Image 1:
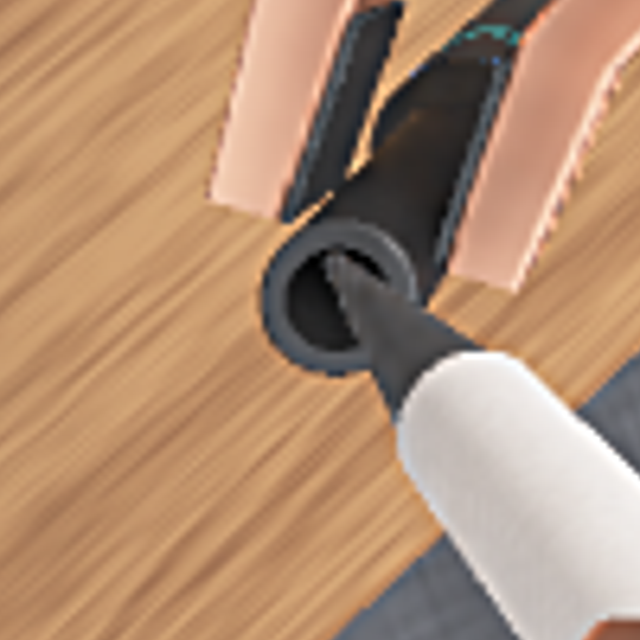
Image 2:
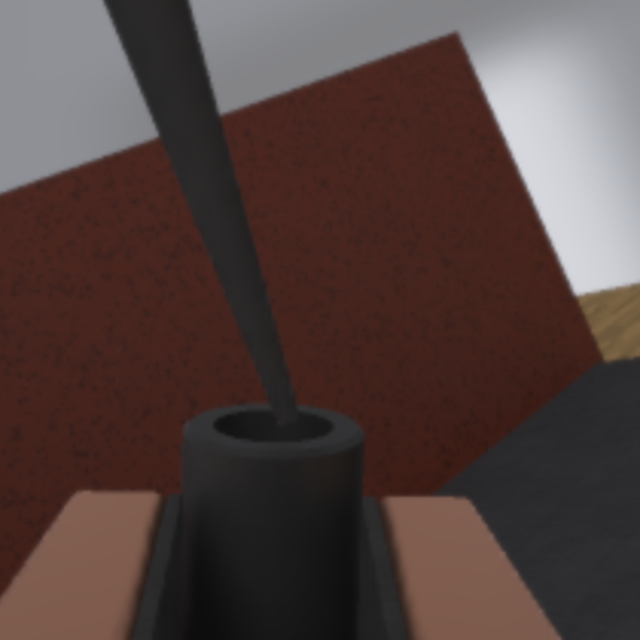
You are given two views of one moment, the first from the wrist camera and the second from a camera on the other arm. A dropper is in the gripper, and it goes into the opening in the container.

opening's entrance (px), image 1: (337, 299)
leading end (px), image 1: (334, 262)
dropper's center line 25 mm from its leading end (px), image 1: (394, 333)
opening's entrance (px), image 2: (273, 425)
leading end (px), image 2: (288, 418)
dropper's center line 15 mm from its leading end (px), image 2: (215, 200)
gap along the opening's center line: 0.12 cm
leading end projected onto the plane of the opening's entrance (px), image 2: (288, 438)
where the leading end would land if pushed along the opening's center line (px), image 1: (338, 258)
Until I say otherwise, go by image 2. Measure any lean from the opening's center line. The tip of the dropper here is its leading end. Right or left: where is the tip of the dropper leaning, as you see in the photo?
right
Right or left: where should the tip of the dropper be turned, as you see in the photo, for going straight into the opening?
left
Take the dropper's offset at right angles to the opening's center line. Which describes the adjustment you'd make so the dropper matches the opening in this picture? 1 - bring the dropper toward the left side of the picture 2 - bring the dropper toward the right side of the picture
1
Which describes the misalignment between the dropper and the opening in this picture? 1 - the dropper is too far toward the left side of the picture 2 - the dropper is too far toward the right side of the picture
2
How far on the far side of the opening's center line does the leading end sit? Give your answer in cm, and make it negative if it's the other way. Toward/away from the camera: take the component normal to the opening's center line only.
-0.31
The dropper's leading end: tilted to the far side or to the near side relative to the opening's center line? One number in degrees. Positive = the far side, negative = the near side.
10
